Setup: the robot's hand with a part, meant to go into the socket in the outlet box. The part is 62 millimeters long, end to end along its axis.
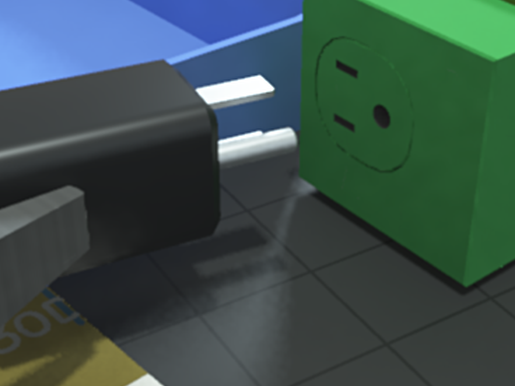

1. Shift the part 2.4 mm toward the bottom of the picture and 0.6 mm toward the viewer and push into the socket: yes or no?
No. Tilt the part's rear end 8 degrees toward the bottom of the picture and 10 degrees toward the viewer, pivoting on its tip. Then make that move, and push it straight in.
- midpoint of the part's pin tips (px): (279, 125)
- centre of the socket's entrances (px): (361, 105)
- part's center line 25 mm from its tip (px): (159, 153)
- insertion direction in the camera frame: [0.76, -0.34, 0.55]
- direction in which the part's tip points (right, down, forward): [0.89, -0.23, 0.40]
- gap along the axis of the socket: 20.4 mm
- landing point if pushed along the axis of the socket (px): (356, 95)
